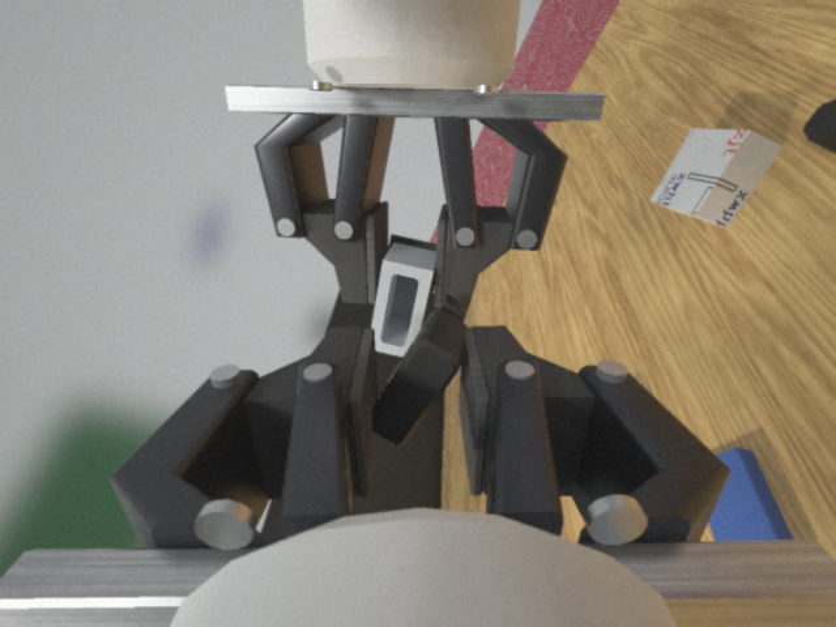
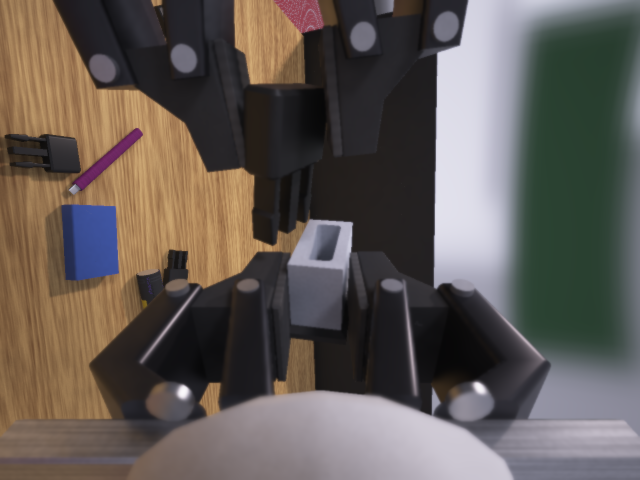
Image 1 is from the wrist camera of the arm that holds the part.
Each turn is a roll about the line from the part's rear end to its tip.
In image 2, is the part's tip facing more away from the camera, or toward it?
away
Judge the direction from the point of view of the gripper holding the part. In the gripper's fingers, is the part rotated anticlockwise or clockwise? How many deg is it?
30 deg clockwise
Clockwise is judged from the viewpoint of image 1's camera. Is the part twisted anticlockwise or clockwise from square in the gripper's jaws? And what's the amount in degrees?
30 deg clockwise
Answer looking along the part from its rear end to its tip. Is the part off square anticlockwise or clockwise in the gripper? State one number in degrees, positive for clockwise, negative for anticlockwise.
30
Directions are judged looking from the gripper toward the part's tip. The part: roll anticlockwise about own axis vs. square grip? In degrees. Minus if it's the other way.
-30
